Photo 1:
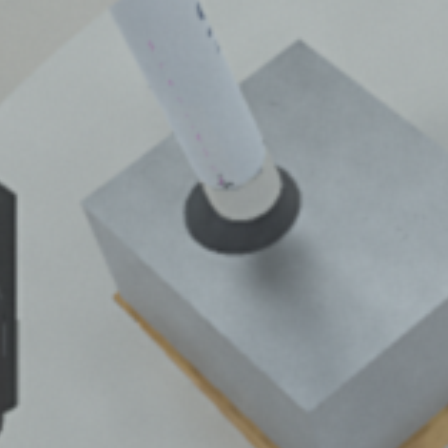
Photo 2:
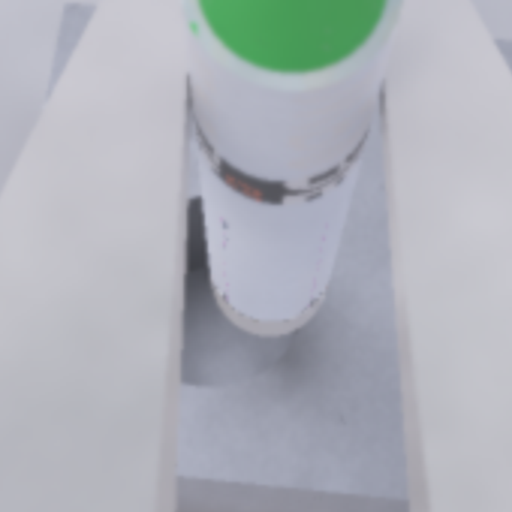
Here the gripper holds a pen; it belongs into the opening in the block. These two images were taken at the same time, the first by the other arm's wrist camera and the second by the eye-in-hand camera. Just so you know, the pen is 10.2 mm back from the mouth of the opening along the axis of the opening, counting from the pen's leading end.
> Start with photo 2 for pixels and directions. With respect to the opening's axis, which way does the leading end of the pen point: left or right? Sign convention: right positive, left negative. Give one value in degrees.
-1
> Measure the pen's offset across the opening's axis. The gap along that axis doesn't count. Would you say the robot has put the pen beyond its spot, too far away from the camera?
No
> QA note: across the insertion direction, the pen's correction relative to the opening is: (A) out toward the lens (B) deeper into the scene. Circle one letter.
B
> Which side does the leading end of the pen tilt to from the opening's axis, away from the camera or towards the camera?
away
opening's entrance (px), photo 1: (242, 206)
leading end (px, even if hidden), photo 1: (246, 191)
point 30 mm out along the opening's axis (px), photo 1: (202, 79)
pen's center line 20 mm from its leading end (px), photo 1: (210, 118)
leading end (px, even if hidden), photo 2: (269, 275)
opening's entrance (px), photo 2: (213, 287)
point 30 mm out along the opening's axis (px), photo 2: (198, 180)
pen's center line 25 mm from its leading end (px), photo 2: (273, 220)
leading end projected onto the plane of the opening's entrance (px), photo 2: (271, 307)
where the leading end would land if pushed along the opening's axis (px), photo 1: (259, 232)
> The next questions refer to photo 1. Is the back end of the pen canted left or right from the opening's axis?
left
